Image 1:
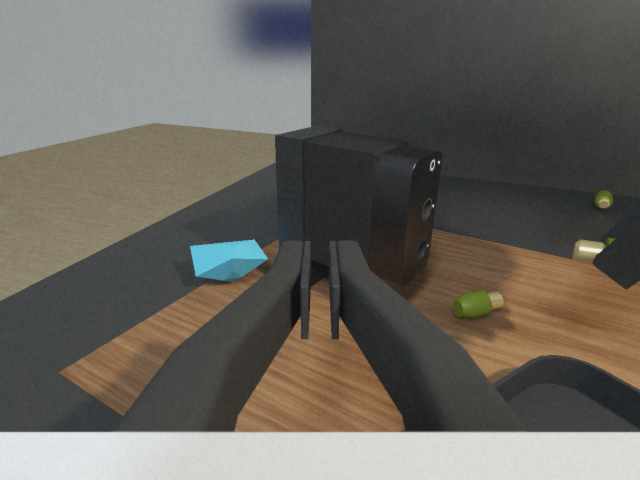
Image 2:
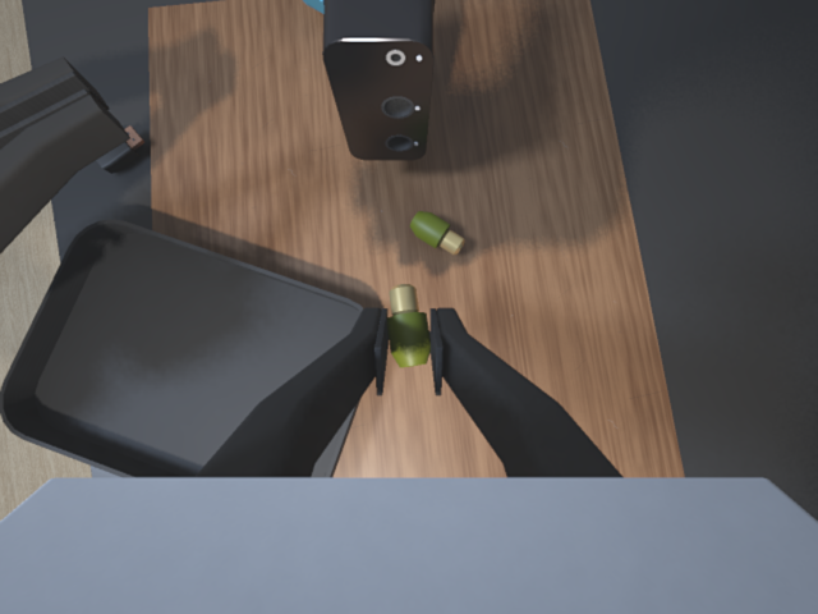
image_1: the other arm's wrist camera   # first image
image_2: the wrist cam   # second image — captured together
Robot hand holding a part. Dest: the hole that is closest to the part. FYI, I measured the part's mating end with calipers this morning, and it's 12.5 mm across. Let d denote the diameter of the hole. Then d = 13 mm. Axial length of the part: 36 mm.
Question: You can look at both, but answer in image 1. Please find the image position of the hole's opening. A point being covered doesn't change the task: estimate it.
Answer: (426, 209)
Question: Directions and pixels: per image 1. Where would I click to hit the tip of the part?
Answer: (574, 250)
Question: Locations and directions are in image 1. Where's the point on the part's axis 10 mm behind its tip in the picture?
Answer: (595, 253)
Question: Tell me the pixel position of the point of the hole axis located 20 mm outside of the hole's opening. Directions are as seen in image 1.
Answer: (456, 217)
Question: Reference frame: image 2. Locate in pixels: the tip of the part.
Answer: (402, 286)
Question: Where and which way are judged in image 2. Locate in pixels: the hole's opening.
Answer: (397, 107)
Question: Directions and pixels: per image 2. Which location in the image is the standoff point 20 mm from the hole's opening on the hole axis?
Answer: (397, 147)
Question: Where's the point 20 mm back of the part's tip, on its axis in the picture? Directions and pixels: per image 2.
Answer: (408, 329)
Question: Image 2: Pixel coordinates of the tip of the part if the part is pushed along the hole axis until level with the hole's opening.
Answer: (402, 112)
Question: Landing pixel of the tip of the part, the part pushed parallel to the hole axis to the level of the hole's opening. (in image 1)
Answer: (427, 213)
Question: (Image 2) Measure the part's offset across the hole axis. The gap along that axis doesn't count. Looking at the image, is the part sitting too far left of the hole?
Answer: No
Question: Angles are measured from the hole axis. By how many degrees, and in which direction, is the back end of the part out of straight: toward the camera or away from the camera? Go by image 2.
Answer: 4°, toward the camera
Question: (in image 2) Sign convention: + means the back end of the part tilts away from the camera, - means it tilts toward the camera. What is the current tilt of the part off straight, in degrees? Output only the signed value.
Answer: -4
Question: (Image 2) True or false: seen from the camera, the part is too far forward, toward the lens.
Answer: False
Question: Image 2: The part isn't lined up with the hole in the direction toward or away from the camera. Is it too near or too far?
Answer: Too far
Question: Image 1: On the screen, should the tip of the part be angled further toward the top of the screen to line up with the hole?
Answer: Yes
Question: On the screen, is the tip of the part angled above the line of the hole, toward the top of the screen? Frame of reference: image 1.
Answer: No
